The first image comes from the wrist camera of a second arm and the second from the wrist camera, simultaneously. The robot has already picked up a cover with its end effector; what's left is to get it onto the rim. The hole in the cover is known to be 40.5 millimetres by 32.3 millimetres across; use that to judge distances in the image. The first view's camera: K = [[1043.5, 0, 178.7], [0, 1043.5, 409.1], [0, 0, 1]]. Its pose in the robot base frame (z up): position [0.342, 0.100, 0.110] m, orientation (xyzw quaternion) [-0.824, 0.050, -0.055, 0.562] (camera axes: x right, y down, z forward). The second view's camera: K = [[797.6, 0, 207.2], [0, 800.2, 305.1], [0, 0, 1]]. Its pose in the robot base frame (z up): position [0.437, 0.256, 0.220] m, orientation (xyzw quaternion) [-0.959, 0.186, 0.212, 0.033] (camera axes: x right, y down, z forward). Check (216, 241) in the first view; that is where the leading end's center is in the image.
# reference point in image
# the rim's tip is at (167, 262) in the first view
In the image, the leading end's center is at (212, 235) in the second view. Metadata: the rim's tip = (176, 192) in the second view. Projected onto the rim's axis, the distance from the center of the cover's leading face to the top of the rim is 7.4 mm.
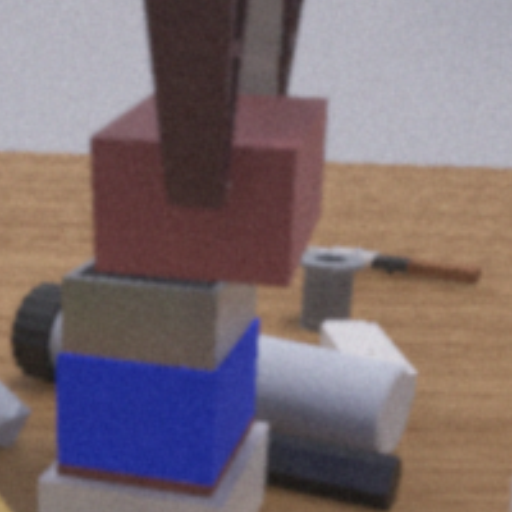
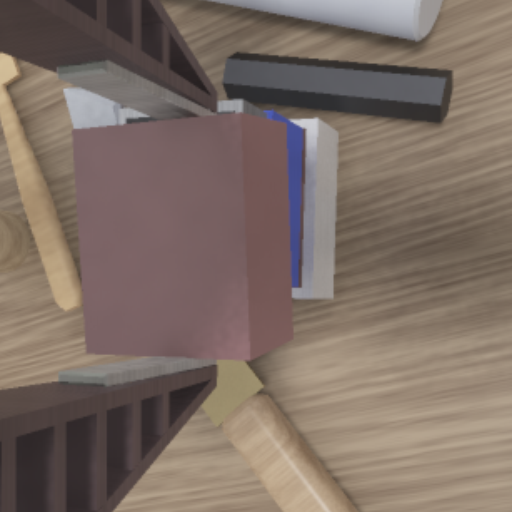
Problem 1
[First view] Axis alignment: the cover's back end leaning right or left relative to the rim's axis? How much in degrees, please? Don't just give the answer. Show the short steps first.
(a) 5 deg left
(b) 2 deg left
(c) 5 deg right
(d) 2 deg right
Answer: Leading end at (216, 241)
10 mm back along its center line: (217, 189)
If it were straight, that would be at (218, 188)
The difference has a component of 1.8 px left
At about 5.4 px/mm, that's 1.8 / 5.4 = 0.3 mm
Its back end leans asin(0.3 / 10) = 2° that way, so its leading end points right
Answer: b
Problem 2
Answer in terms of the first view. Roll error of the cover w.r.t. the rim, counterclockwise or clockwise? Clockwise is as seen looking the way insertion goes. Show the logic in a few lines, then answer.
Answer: Across its leading end, its midline runs from (129, 235) to (306, 248)
Matched to the rim, that would run from (129, 234) to (306, 249)
So it's rolled about 2° counterclockwise
Answer: Counterclockwise
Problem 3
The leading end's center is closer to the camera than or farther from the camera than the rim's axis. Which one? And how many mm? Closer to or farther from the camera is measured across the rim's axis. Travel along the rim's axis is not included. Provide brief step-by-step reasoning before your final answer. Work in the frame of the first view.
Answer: The first view: leading end at (216, 241), rim at (167, 262)
The second view: leading end at (212, 235), rim at (176, 192)
Let g be the gap along the axis, d the offset away from the first view's camera, and s the offset to the right in the first view
s ≈ 9.4 mm
In the first view it looks 4.2 mm out along the axis: 0.97 g + 0.23 d - 0.01 s = 4.2
In the second view it looks 6.8 mm across the axis (down is positive): -0.88 d - 0.47 s = 6.8
Solving: g = 7.4 mm, d = -12.7 mm
Answer: 12.7 mm closer
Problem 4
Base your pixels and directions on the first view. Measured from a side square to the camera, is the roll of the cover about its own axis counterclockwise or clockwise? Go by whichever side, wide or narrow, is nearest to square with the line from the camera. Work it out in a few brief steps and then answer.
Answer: Across its leading end, its midline runs from (129, 235) to (306, 248)
Square to the camera, that would run from (125, 240) to (307, 242)
So it's rolled about 12° clockwise
Answer: Clockwise
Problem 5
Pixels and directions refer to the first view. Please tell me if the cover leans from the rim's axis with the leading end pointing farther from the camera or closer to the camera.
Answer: Farther
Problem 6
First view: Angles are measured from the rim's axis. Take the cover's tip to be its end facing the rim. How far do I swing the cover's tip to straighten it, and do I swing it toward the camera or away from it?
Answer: 6°, toward the camera
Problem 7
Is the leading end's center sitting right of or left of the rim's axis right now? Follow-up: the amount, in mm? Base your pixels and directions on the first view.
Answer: 9.4 mm right
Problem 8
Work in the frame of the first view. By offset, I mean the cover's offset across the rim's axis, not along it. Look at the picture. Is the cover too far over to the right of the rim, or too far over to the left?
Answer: right
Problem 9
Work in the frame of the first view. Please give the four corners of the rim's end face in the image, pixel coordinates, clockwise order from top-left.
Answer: (61, 277), (125, 237), (260, 250), (218, 293)
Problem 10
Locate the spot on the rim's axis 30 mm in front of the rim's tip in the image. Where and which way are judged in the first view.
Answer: (172, 109)
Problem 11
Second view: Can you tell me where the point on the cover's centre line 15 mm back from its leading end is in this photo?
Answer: (179, 238)
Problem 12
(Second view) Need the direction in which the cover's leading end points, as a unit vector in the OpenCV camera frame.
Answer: [0.42, -0.13, 0.90]
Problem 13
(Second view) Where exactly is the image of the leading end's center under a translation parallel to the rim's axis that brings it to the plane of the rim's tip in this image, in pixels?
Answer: (226, 237)
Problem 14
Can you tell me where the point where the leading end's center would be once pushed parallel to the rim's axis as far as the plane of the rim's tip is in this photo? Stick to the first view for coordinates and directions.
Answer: (214, 279)
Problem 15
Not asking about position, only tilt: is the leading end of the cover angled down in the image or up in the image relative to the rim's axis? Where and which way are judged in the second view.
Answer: Up
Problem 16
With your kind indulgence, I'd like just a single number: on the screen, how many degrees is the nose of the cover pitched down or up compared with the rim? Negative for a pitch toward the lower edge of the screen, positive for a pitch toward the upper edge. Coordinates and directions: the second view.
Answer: +6°
